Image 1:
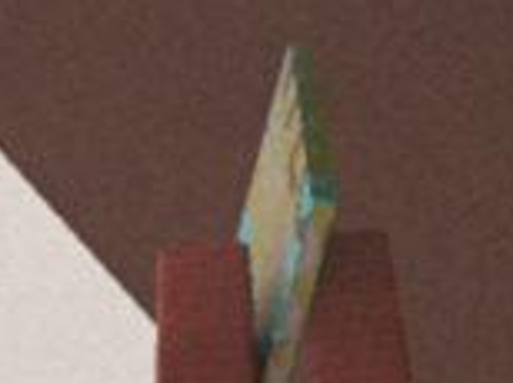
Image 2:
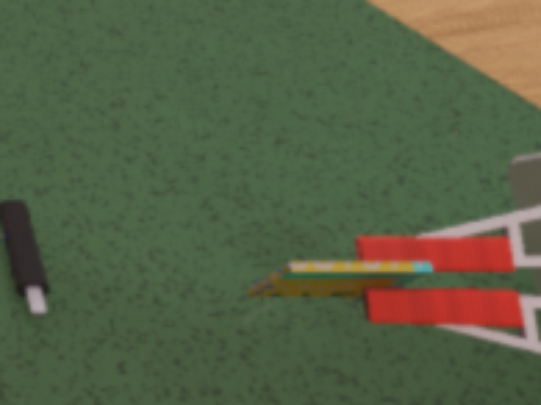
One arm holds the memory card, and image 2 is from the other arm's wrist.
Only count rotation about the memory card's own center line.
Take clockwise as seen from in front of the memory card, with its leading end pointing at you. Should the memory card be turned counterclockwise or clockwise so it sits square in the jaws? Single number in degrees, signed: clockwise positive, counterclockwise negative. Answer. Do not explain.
18

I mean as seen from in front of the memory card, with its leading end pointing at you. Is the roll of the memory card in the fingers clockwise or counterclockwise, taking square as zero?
Counterclockwise

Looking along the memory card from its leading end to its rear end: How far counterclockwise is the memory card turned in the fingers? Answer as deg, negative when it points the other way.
18

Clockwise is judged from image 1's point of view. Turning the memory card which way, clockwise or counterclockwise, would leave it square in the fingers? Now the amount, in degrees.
18 degrees counterclockwise
